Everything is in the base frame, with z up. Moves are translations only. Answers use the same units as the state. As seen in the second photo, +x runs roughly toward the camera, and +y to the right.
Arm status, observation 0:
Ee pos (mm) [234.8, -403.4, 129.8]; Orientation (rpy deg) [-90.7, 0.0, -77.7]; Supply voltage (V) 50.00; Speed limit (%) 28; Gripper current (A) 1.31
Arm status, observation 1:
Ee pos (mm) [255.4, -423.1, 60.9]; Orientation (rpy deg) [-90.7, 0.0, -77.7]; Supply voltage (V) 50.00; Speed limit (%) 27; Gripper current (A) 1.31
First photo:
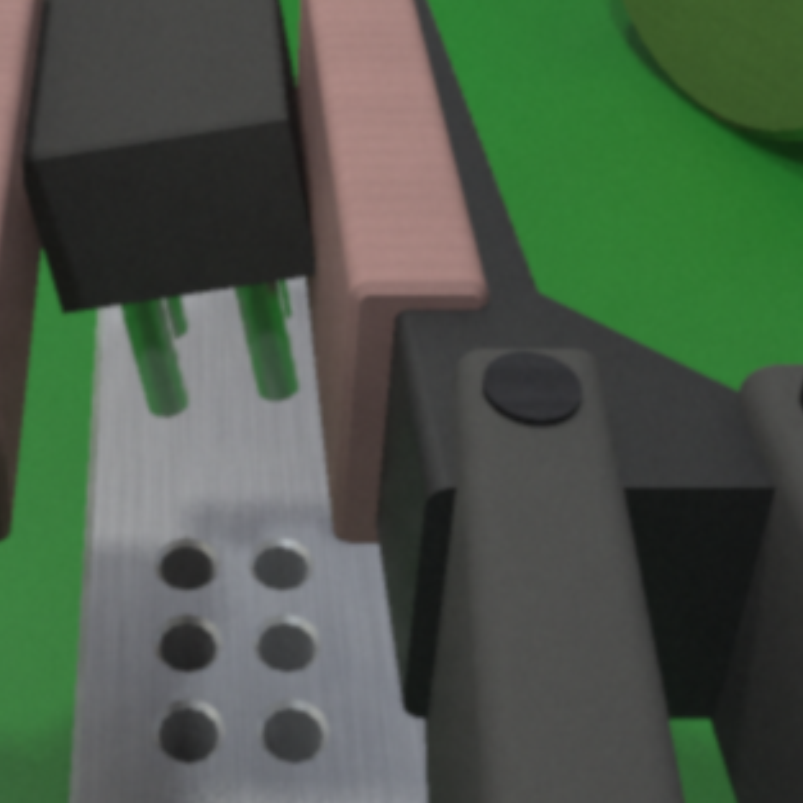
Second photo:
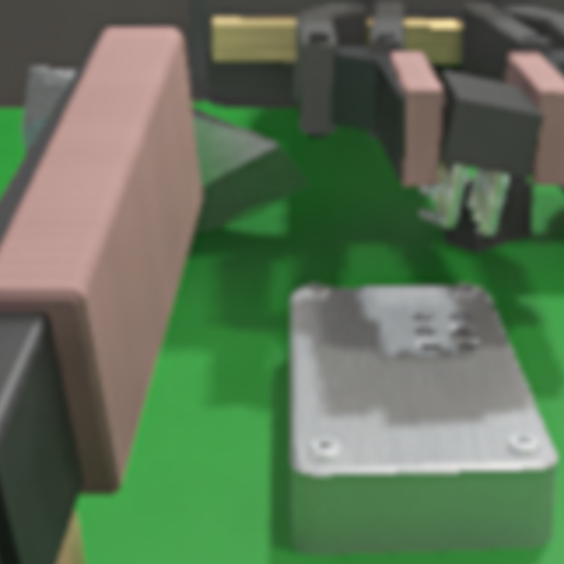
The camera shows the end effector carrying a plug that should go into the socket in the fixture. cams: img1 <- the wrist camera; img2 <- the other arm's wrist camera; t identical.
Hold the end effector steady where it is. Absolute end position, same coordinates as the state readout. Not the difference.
[255.4, -423.1, 60.9]

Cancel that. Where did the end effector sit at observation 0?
[234.8, -403.4, 129.8]
